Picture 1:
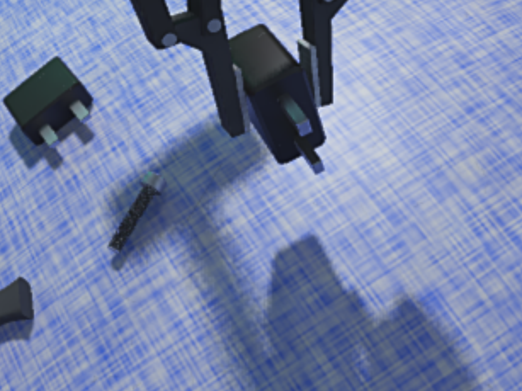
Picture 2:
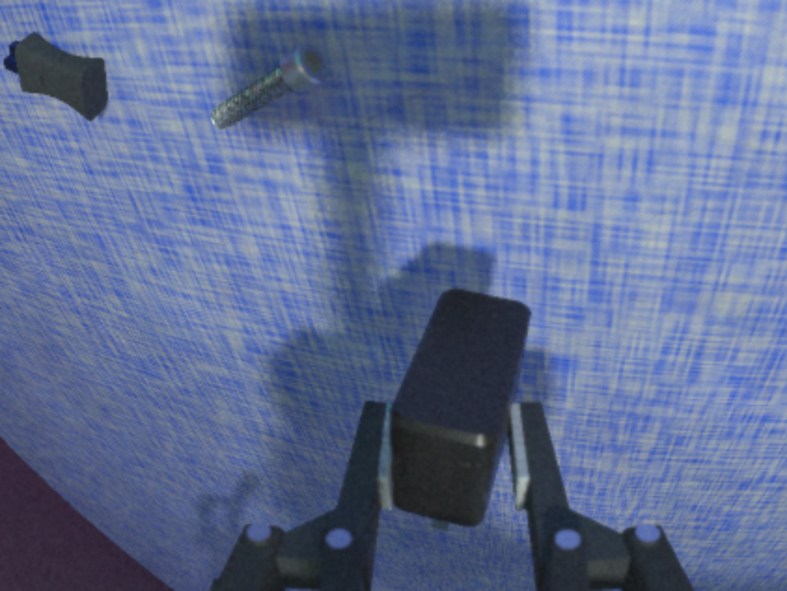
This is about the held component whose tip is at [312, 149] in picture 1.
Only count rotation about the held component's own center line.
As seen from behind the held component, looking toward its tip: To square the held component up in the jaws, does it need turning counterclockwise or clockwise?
counterclockwise

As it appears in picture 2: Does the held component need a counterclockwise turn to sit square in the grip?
yes

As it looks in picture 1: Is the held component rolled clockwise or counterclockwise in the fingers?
counterclockwise

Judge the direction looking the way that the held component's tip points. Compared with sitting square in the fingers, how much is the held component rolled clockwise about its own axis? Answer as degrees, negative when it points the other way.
15

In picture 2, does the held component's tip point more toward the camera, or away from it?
away
